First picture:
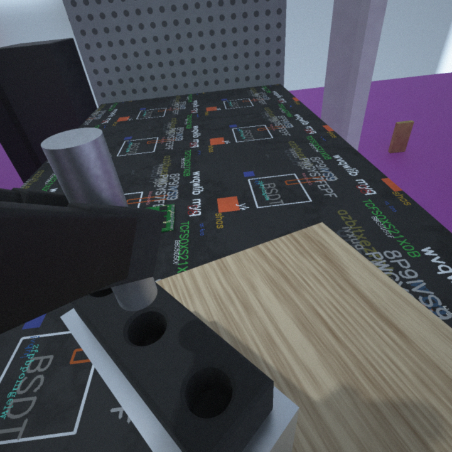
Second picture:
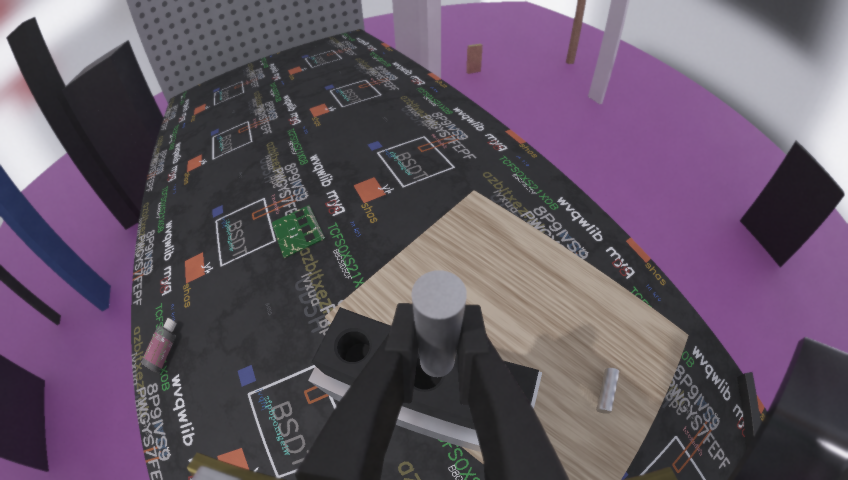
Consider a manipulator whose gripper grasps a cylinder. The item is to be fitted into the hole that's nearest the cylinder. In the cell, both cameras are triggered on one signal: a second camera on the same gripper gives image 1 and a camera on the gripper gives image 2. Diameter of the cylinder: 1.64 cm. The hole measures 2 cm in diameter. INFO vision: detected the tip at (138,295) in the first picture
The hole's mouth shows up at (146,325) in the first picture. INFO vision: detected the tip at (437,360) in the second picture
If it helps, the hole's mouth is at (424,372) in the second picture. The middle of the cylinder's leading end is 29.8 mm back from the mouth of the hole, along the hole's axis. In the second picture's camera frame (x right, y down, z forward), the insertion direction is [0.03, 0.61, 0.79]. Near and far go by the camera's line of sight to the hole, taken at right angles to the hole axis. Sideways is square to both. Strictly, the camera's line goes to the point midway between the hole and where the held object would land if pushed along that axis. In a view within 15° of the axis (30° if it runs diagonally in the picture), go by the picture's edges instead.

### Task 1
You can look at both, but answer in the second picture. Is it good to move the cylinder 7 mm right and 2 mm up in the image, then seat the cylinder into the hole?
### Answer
No. That move goes the wrong way. Shift the cylinder 7 mm left and 2 mm up in the image. Then slide it straight in.

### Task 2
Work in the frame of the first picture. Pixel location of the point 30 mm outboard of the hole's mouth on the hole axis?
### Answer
(129,286)

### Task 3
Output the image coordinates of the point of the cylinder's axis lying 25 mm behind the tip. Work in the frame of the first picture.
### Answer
(120,251)

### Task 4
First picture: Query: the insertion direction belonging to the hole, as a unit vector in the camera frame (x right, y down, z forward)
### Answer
[0.09, 0.79, 0.61]

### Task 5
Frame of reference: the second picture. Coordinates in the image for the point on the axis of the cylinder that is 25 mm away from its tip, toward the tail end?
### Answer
(437,343)

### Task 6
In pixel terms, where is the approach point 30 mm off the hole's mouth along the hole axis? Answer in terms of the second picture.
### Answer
(423,356)

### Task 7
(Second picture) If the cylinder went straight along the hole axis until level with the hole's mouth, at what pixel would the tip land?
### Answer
(436,375)

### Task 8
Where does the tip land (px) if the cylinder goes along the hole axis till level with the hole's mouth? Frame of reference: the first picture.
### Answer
(154,334)
